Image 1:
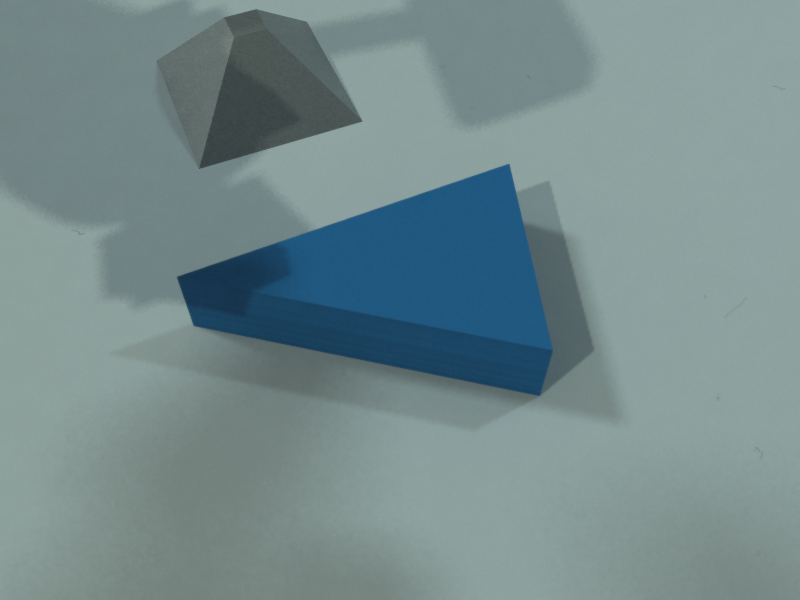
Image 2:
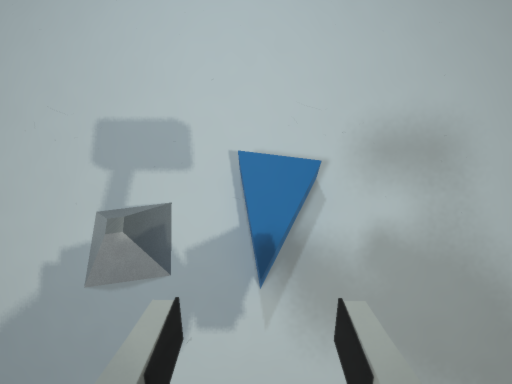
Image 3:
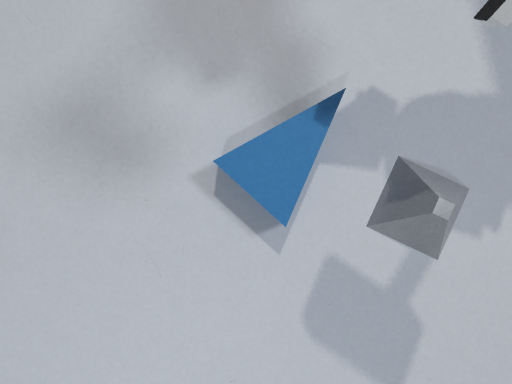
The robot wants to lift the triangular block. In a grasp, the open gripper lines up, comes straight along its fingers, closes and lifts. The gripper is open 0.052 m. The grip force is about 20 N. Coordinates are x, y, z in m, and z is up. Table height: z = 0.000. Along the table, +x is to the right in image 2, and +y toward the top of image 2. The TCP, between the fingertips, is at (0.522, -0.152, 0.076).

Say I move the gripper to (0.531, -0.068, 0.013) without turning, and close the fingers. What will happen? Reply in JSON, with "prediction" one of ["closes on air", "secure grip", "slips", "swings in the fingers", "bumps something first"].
{"prediction": "secure grip"}
